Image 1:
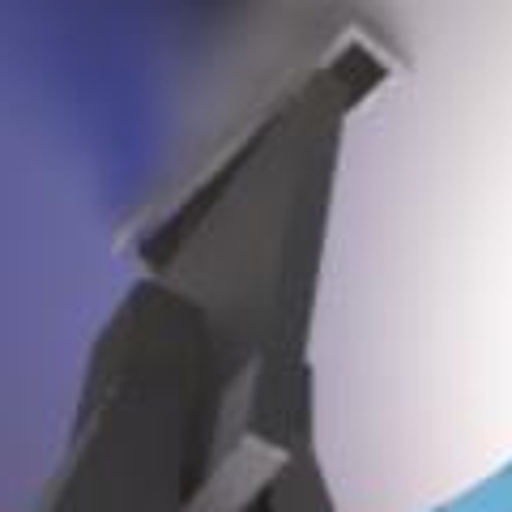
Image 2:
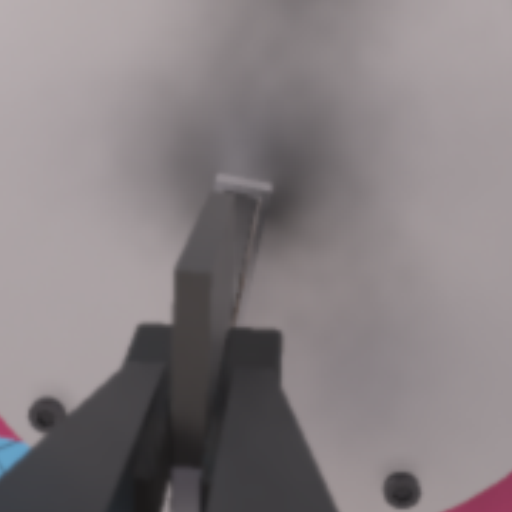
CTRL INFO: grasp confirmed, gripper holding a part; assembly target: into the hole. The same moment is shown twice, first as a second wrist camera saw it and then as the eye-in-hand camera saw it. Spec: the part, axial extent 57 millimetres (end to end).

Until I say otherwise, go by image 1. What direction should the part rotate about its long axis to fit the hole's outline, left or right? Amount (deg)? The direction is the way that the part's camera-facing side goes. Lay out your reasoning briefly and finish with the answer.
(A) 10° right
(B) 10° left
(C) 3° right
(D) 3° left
Across its leading end, its midline runs from x=230, y=181 to x=261, y=199
Matched to the hole, that would run from x=232, y=179 to x=259, y=201
So it's rolled about 10° left
=> A
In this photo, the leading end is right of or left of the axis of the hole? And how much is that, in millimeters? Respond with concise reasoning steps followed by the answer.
Leading end at x=246, y=190, hole at x=257, y=170
Gap along the axis ≈ 2.9 mm
Pushed straight in, it lands at x=248, y=177
Its miss has a component of 7.8 px left
Scale that way ≈ 8.65 px/mm
Offset = 7.8 / 8.65 = 0.9 mm
=> 0.9 mm left
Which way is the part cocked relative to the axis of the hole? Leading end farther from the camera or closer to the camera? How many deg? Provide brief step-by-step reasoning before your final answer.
Leading end at x=246, y=190
30 mm back along its center line: x=204, y=362
If it were straight, that would be at x=219, y=348
The difference has a component of 16.4 px farther from the camera
At about 8.05 px/mm, that's 16.4 / 8.05 = 2.0 mm
Its tail end leans asin(2.0 / 30) = 4° that way, so its leading end points closer to the camera
=> 4° closer
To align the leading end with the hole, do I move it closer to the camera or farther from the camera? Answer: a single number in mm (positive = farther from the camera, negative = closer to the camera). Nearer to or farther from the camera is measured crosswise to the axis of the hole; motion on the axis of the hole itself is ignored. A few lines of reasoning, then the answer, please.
Image 1: leading end at x=246, y=190, hole at x=257, y=170
Image 2: leading end at x=219, y=303, hole at x=218, y=305
Let g be the gap along the axis, d the offset away from image 1's camera, and s the offset to the right in image 1
s ≈ -0.9 mm
In image 1 it looks 2.5 mm out along the axis: 0.51 g + 0.86 d = 2.5
In image 2 it looks -0.4 mm out along the axis: 0.34 g - 0.78 d + 0.53 s = -0.4
Solving: g = 2.9 mm, d = 1.2 mm
=> -1.2
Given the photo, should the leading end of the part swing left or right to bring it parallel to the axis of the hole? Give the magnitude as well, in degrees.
2° left
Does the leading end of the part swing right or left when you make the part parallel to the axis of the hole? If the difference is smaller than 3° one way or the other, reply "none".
none
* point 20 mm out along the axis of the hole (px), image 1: x=242, y=266
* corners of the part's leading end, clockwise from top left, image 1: x=317, y=66, x=349, y=85, x=182, y=300, x=153, y=284
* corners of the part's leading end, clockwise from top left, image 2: x=210, y=192, x=235, y=192, x=229, y=409, x=205, y=408
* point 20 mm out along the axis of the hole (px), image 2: x=209, y=349
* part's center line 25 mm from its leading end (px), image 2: x=209, y=348
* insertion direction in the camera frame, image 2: [0.09, -0.28, 0.95]
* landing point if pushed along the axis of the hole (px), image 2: x=221, y=297
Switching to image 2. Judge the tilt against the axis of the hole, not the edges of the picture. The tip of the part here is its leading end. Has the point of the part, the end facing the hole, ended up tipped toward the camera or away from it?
Away from it
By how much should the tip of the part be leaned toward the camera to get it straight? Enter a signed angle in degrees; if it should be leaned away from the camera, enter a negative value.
5°
